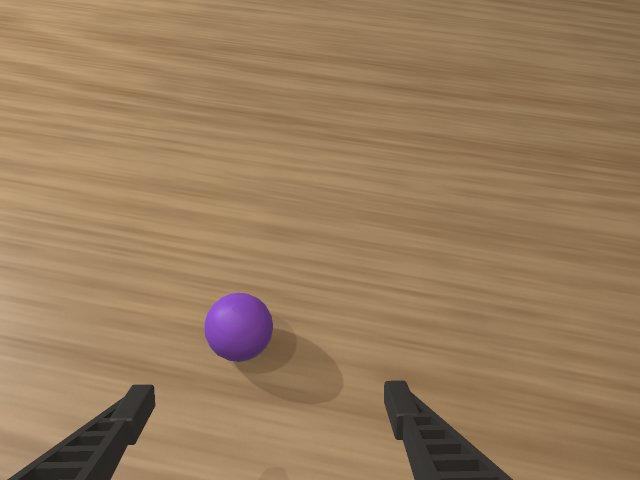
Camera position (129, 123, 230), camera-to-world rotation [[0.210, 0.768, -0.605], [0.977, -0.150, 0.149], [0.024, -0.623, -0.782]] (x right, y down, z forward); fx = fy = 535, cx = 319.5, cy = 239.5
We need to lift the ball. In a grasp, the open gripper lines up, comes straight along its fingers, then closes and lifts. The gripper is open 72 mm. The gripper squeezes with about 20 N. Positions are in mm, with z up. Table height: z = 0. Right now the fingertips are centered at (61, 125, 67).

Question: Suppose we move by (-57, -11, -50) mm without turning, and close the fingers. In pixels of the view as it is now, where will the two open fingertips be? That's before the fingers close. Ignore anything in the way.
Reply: (150, 325) and (311, 323)

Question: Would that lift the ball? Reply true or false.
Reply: true

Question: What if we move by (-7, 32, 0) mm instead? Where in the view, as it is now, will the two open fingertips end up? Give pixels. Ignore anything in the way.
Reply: (253, 356) and (468, 353)

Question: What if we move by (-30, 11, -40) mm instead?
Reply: (201, 358) and (376, 356)

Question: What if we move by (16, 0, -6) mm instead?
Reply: (160, 454) and (396, 449)

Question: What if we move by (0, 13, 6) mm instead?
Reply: (193, 380) and (425, 376)

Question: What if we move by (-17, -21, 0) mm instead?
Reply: (88, 359) and (308, 356)

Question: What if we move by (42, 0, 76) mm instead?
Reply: (54, 458) and (514, 449)

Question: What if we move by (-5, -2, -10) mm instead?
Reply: (153, 394) and (368, 391)
